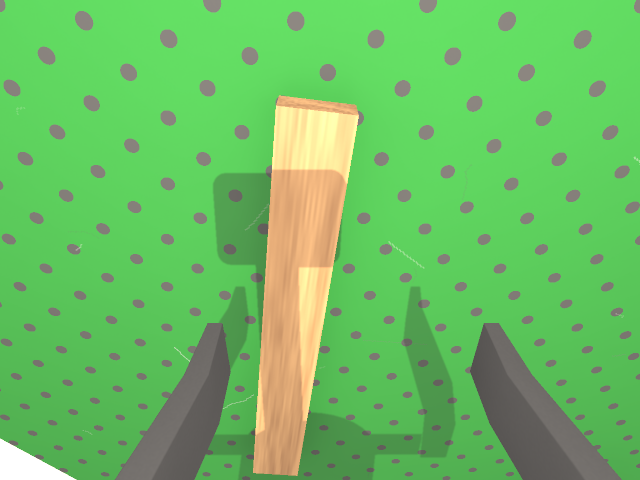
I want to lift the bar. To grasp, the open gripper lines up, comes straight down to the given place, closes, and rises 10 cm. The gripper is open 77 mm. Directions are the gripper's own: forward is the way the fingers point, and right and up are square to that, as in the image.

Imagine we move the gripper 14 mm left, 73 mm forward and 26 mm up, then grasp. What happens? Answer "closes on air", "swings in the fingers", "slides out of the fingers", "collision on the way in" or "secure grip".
closes on air
